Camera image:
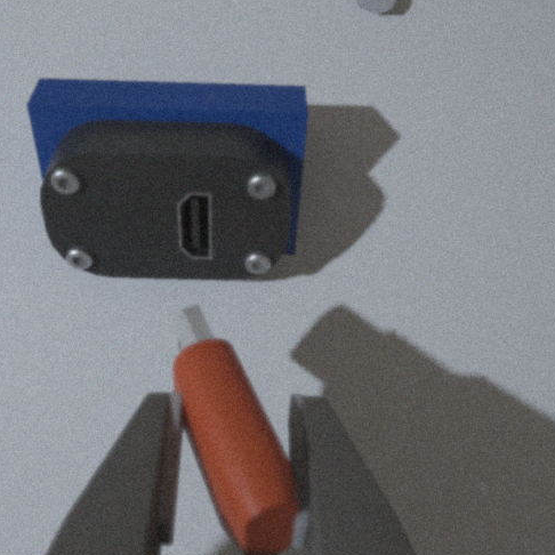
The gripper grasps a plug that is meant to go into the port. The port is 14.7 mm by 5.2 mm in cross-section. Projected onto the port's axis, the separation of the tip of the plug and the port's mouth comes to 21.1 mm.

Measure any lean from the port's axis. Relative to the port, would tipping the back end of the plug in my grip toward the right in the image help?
No
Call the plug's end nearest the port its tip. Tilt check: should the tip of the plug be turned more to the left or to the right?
right
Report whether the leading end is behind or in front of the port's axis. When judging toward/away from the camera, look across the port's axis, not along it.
Behind
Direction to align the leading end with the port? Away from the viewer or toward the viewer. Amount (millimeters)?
Toward, 6.4 mm
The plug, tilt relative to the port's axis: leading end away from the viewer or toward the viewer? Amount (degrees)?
Away, 5°
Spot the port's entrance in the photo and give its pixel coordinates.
(195, 227)
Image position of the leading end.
(186, 337)
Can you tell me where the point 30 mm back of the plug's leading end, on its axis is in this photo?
(251, 487)
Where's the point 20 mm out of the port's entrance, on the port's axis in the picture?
(187, 305)
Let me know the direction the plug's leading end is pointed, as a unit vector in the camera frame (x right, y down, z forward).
[-0.36, -0.60, 0.72]
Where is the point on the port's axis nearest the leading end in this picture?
(186, 310)
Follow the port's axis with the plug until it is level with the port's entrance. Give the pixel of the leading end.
(194, 253)
